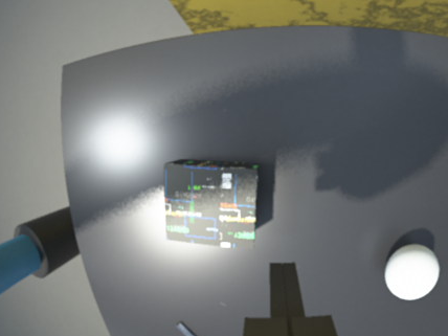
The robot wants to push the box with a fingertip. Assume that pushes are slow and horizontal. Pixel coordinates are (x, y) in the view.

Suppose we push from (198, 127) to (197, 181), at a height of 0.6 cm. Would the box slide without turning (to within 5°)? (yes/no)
no
